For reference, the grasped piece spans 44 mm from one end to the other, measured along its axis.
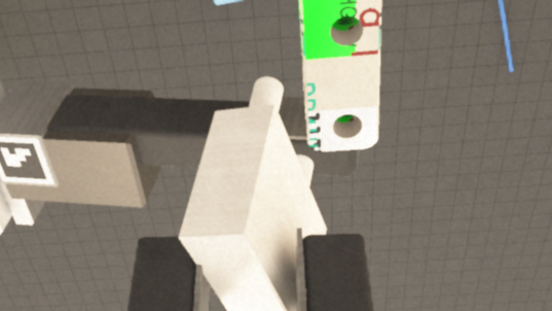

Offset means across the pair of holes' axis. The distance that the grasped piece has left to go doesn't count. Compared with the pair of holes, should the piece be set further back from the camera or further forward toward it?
Further forward
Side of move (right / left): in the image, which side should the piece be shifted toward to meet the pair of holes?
Right
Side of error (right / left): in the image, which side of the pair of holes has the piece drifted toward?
Left
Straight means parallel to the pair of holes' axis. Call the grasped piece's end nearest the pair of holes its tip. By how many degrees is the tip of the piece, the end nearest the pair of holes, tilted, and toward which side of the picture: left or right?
11.7° to the right
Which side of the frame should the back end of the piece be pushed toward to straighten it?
Right
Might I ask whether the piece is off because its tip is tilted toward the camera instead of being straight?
Yes
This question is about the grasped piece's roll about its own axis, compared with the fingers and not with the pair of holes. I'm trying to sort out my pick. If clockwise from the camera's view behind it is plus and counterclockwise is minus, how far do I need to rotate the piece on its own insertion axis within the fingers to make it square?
17.6°
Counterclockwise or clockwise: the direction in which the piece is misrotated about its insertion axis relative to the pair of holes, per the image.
counterclockwise
